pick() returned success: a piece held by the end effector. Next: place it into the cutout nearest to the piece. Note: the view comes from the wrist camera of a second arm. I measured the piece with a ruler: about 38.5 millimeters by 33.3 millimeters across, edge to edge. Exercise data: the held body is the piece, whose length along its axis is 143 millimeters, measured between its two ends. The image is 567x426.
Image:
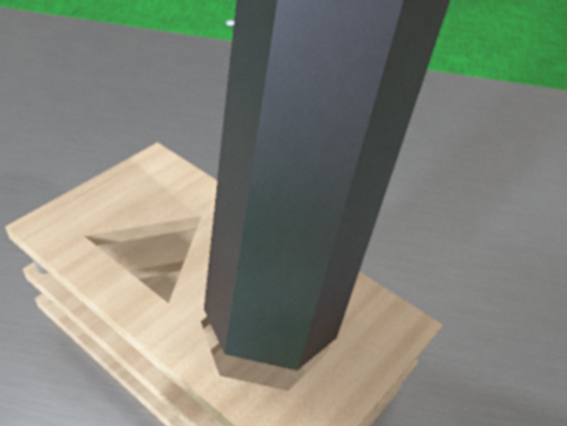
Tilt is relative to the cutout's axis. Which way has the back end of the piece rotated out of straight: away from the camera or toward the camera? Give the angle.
Away from the camera, 15°

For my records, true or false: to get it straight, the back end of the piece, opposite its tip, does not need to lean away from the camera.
True

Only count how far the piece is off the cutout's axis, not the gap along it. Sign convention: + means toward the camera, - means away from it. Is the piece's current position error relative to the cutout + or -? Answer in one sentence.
The error is +.

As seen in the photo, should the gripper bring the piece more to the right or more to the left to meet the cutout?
It should bring it more to the left.
